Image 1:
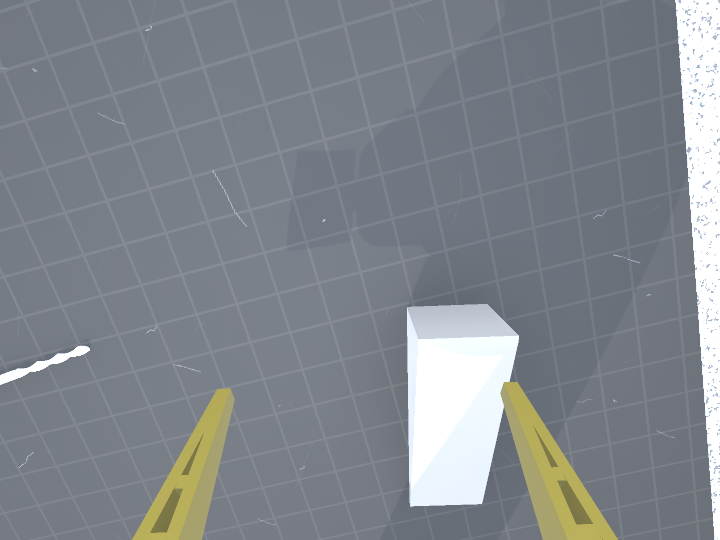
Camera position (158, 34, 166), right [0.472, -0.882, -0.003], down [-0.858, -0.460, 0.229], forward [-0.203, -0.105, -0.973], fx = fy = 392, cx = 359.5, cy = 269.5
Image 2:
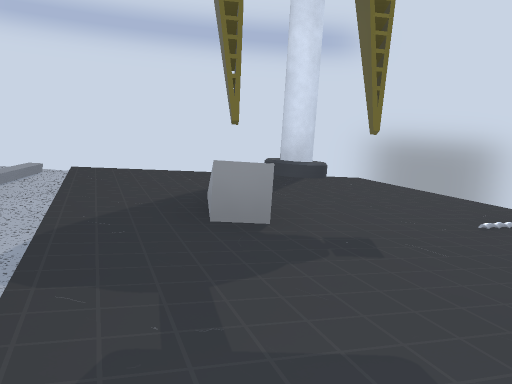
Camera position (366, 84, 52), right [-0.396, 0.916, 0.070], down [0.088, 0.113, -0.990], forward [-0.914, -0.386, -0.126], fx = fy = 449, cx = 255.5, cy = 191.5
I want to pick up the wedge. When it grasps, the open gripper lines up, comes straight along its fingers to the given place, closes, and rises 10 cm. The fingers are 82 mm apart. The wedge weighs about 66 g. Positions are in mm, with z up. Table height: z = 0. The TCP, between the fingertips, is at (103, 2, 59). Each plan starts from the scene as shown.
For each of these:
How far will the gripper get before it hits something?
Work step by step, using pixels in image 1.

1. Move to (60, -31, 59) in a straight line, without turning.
Path of the gripper's tip: (366, 390) to (394, 536)
Height above the table: 59 mm to 59 mm
Nothing is in the way.
Answer: All the way

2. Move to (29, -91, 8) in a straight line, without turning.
Path of the gripper's tip: (366, 390) to (459, 537)
Height above the table: 59 mm to 8 mm
Nothing is in the way.
Answer: All the way
